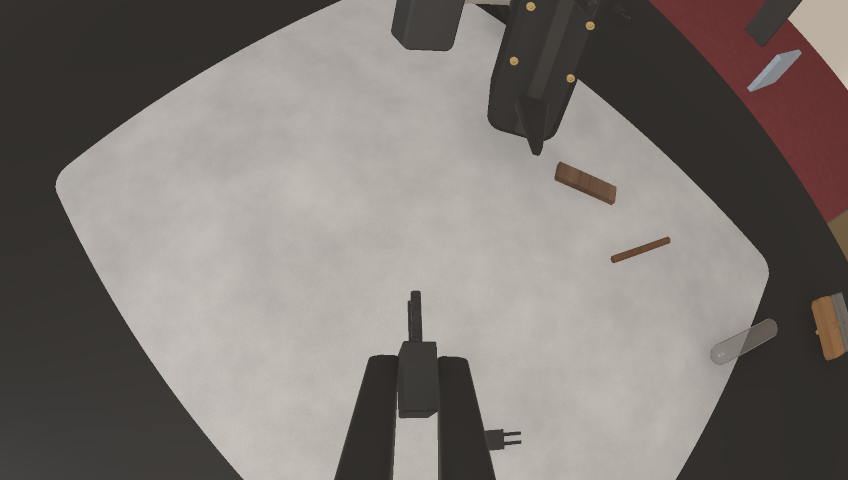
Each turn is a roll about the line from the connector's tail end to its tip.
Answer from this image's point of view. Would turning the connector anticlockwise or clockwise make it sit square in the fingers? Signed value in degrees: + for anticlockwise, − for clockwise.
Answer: +7
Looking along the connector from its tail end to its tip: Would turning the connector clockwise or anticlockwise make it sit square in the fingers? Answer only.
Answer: Anticlockwise
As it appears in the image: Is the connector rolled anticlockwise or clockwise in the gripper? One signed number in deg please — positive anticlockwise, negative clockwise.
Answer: -7
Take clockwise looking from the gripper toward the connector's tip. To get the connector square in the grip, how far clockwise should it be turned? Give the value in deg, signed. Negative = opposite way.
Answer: -7
